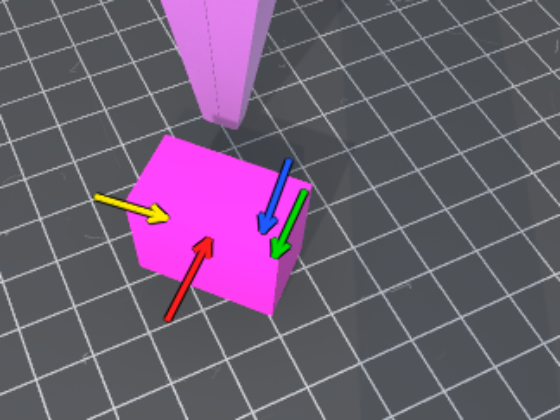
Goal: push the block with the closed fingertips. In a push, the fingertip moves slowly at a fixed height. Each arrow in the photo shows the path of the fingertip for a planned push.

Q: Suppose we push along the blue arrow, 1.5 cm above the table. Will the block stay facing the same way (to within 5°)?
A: No

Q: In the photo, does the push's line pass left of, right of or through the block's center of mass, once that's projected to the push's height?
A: Right of it

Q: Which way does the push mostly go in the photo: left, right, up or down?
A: down

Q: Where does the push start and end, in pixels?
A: From [288, 160] to [263, 230]
